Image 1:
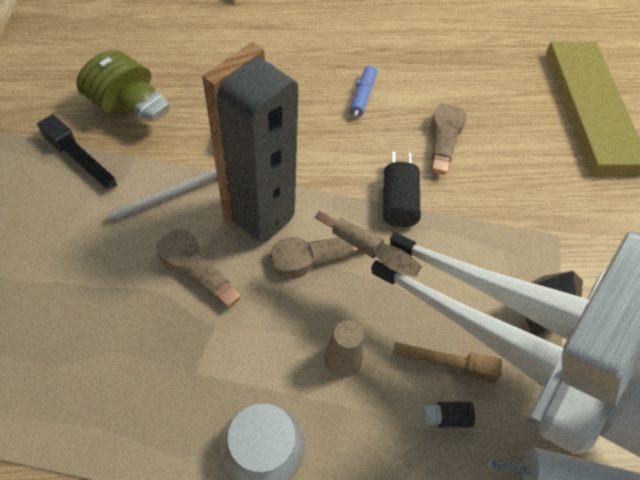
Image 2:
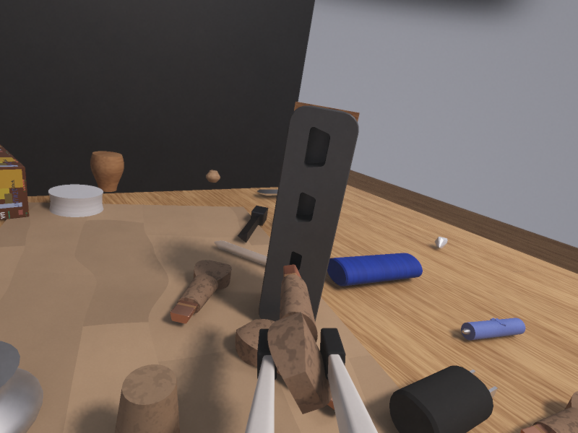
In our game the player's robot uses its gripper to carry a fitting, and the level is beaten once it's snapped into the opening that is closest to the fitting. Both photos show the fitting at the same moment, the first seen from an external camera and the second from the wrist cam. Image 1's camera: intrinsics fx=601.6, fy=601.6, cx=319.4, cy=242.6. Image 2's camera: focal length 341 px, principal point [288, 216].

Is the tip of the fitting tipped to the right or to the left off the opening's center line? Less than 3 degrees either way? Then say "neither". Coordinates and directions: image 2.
Left

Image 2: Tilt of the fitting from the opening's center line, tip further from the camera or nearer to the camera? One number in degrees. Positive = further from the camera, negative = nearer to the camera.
-1

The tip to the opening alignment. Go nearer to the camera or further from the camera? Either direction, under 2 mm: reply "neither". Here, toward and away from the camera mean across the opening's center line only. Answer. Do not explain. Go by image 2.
Further

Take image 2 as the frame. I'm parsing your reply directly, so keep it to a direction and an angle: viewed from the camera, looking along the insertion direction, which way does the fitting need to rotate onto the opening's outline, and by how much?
clockwise 32°
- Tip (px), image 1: [318, 214]
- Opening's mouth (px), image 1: [276, 193]
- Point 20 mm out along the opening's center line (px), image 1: [298, 210]
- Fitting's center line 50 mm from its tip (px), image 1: [386, 253]
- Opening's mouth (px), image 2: [295, 261]
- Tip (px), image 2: [293, 273]
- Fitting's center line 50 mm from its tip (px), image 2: [299, 343]
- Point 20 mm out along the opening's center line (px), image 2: [292, 277]
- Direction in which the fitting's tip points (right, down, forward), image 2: [-0.03, -0.34, 0.94]
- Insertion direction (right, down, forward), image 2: [0.11, -0.31, 0.95]
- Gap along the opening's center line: 3.65 cm
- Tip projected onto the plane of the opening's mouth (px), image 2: [299, 245]
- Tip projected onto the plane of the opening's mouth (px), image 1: [276, 183]
